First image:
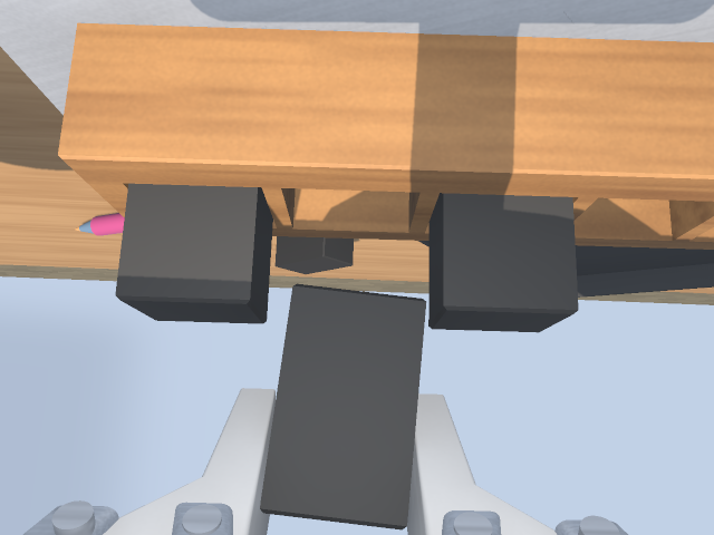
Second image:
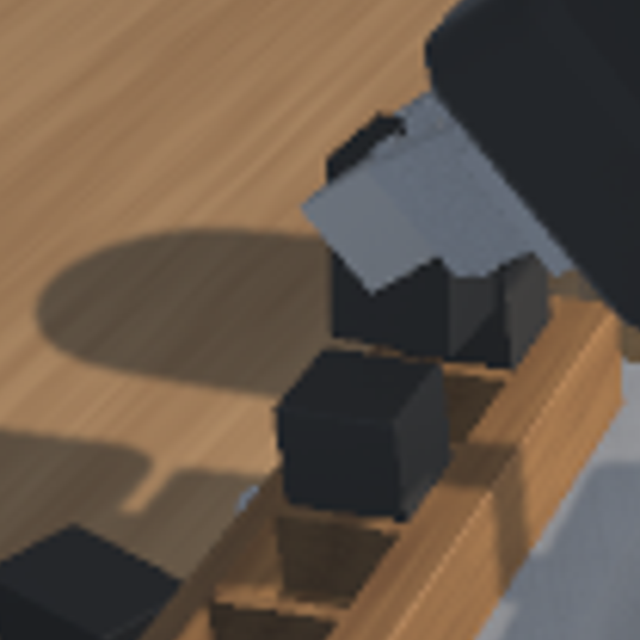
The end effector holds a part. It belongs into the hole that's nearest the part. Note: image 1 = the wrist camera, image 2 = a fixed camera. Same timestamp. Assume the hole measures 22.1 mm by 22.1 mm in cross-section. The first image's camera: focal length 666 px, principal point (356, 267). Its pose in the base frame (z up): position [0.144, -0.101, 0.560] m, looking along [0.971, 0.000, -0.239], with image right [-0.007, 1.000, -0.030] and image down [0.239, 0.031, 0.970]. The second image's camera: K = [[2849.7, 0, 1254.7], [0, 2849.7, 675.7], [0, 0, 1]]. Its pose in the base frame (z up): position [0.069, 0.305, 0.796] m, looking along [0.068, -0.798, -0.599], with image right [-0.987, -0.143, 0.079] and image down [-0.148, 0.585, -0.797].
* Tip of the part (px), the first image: (358, 306)
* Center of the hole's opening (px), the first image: (350, 212)
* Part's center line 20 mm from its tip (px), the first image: (343, 427)
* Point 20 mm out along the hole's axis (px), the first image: (346, 326)
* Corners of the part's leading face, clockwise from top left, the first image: (297, 283), (422, 298), (409, 325), (303, 312)
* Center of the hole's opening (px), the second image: (425, 403)
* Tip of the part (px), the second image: (413, 325)
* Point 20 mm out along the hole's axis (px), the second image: (414, 303)
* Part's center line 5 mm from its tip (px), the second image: (413, 299)
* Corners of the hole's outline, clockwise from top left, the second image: (389, 363), (508, 380), (463, 444), (340, 426)
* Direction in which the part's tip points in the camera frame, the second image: [-0.15, 0.83, 0.53]
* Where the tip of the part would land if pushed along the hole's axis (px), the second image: (423, 408)
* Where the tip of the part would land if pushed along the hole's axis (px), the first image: (360, 212)
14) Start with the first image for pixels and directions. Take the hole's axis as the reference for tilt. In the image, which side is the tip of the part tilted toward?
Right
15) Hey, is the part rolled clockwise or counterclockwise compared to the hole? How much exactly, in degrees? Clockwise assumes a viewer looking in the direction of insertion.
Clockwise, 1°
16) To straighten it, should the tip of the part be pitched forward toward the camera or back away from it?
The tip should be pitched forward toward the camera.
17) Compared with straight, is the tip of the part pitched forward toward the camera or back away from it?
The tip is pitched back away from the camera.
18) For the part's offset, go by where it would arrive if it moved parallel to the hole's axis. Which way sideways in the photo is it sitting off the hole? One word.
right
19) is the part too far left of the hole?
no
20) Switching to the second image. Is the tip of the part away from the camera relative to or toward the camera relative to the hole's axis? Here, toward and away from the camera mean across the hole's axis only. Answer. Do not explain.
Toward
